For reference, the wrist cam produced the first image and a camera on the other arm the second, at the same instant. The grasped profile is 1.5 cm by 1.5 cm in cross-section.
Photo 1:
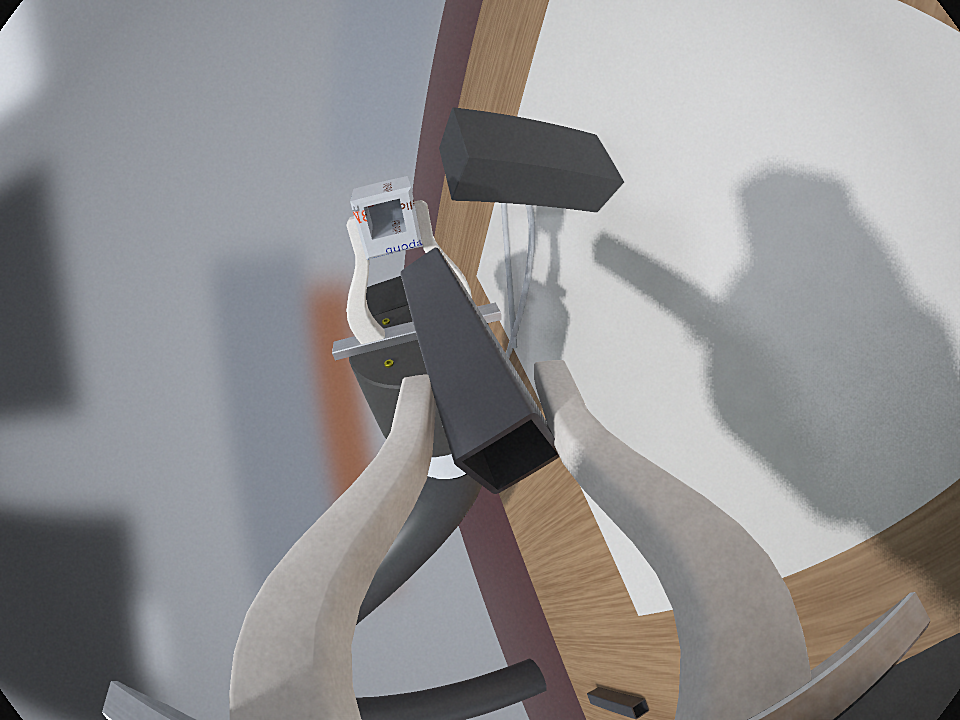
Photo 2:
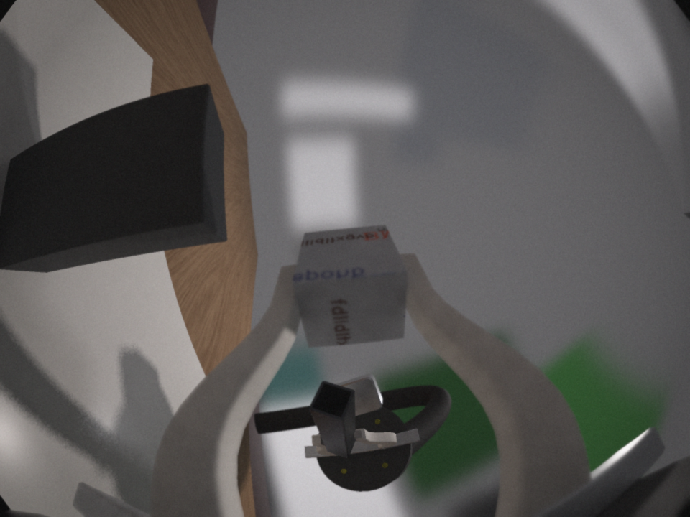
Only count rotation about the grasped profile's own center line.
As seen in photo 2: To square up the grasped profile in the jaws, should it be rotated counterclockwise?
yes
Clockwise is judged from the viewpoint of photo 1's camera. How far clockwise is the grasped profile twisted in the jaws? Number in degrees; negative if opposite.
-24
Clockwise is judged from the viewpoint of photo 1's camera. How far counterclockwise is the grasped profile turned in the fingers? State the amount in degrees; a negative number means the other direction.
24
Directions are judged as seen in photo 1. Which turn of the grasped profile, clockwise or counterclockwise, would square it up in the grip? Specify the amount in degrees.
clockwise, 24 degrees
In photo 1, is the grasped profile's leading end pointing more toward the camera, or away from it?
away
